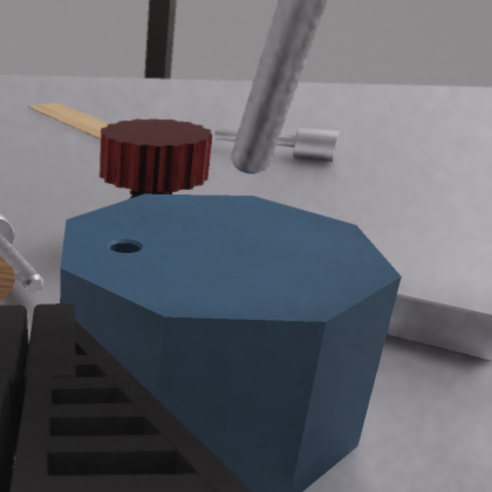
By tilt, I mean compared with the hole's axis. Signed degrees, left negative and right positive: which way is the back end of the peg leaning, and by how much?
+8.0°
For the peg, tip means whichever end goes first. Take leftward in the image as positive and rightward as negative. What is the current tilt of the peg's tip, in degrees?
8.0°
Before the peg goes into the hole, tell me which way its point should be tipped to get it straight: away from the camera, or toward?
Toward
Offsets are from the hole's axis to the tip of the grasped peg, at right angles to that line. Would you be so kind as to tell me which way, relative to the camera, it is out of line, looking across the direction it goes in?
Toward the camera
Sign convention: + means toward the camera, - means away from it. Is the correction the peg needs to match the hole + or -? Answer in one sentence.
The correction is -.
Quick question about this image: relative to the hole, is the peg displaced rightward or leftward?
It's displaced rightward.
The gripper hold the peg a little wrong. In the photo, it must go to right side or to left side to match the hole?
Left side
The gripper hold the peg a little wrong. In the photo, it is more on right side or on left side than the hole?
Right side
